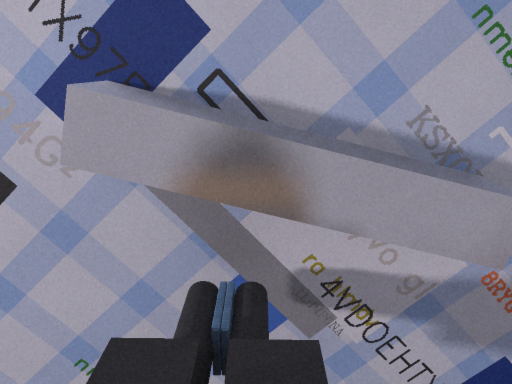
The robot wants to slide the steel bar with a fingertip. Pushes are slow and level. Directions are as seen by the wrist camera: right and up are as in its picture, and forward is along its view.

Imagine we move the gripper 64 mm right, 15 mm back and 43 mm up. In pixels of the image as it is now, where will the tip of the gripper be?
(446, 167)

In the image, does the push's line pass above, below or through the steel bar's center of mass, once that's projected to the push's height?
Below it

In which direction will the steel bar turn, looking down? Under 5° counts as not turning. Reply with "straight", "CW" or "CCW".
CCW

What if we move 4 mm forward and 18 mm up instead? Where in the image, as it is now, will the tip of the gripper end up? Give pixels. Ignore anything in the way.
(228, 243)
